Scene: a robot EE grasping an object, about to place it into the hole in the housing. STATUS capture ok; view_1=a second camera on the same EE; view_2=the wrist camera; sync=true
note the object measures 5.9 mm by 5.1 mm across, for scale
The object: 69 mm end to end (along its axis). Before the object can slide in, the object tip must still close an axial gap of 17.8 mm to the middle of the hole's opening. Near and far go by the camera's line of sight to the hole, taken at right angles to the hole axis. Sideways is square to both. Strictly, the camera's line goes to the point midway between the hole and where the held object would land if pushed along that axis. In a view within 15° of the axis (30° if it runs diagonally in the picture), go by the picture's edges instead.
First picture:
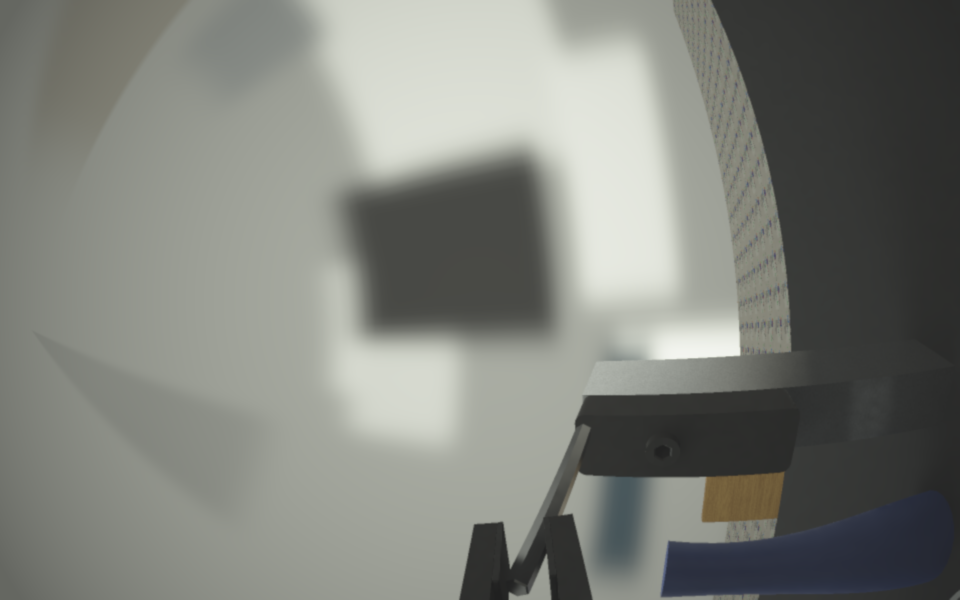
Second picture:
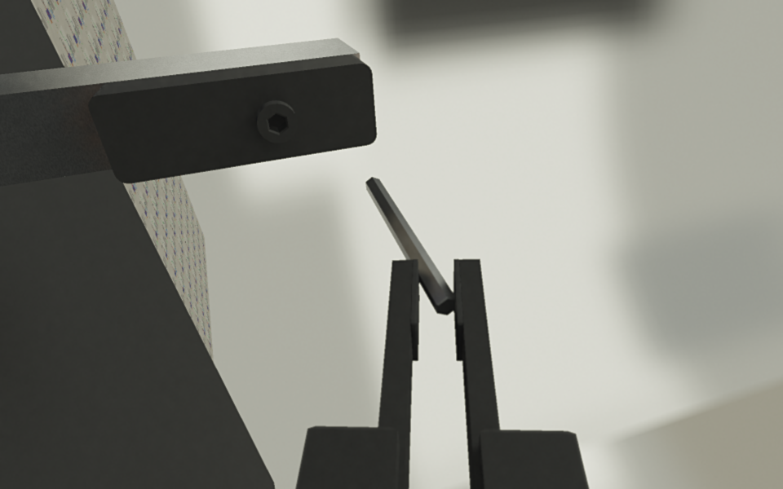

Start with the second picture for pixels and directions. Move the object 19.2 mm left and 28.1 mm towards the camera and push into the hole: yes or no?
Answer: Yes. It's already straight, so go ahead.
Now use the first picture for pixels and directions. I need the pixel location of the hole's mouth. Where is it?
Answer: (662, 452)
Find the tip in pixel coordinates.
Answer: (583, 431)
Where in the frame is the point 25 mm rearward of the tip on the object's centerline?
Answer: (567, 472)
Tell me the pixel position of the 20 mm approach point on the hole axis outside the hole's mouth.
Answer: (661, 484)
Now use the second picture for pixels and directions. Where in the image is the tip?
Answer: (372, 183)
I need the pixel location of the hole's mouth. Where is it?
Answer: (277, 123)
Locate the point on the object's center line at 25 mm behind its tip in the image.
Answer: (393, 217)
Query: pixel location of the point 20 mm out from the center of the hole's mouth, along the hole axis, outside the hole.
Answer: (284, 142)
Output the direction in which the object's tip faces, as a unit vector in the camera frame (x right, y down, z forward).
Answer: [-0.28, -0.51, 0.81]
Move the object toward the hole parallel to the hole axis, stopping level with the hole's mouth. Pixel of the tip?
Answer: (360, 165)
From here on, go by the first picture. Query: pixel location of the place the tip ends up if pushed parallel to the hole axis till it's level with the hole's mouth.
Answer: (592, 407)
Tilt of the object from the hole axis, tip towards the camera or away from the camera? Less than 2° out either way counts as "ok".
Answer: ok
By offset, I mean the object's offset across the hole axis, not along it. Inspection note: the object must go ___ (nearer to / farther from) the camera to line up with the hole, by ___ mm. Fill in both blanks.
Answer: Farther from, 15.7 mm
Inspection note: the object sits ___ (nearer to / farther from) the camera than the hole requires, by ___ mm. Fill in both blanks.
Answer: Nearer to, 15.7 mm
